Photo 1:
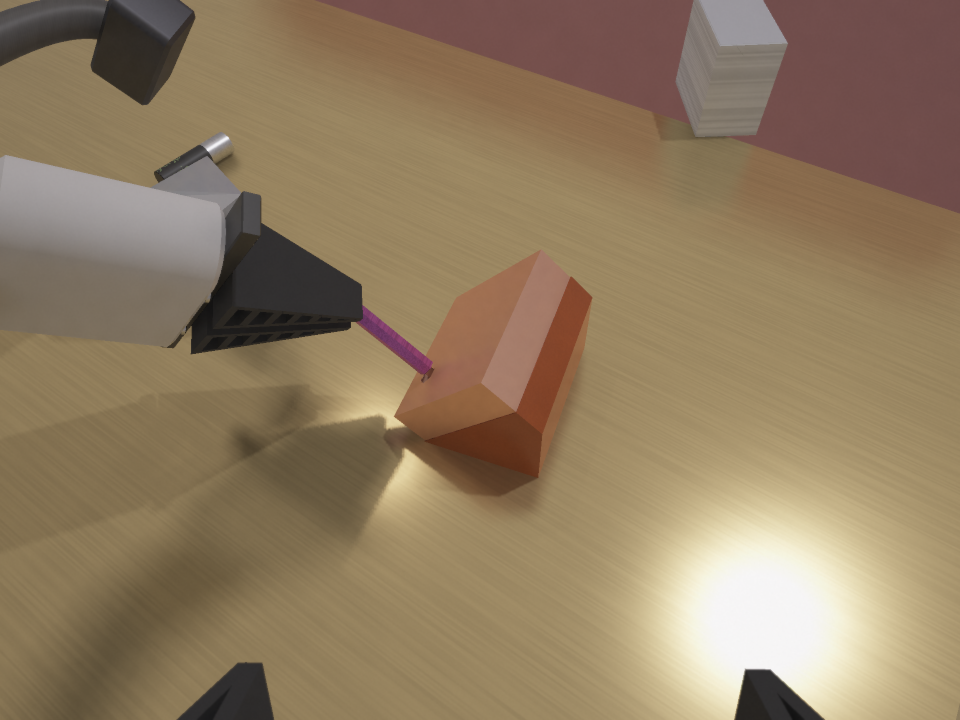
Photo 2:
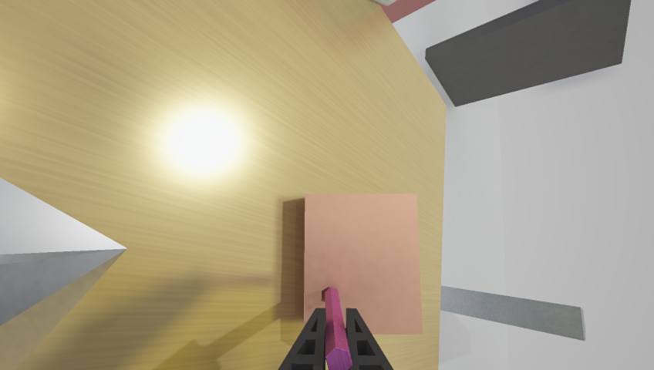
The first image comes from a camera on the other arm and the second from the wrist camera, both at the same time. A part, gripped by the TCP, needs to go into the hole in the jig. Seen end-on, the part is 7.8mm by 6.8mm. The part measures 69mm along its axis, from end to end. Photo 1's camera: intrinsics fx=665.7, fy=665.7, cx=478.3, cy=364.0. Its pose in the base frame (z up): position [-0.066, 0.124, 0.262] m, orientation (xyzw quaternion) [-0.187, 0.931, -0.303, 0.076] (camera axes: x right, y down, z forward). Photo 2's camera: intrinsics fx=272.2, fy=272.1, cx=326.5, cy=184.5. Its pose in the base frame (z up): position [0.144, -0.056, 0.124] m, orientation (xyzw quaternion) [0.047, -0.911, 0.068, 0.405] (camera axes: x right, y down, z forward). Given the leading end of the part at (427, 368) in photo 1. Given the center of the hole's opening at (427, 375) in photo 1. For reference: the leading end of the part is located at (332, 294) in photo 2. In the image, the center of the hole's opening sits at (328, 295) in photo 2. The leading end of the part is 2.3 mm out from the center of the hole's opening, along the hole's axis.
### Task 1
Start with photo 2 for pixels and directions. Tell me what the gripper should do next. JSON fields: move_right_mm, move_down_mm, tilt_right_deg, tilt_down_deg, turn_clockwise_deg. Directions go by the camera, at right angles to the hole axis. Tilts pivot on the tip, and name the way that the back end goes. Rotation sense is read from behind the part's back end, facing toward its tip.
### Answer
{"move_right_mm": -2.0, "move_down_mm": 1.3, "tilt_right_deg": 0, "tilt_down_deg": 0, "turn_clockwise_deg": 13}

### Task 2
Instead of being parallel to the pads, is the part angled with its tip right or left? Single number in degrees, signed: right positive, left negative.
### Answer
-2.3
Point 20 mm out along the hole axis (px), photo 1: (393, 347)
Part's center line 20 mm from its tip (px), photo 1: (392, 340)
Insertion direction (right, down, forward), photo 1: [0.71, 0.60, 0.37]
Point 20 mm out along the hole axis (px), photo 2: (328, 307)
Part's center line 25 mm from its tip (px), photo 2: (333, 309)
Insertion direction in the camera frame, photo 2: [-0.01, 0.13, 0.99]
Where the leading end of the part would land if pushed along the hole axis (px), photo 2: (332, 293)
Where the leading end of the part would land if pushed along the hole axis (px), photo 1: (431, 371)
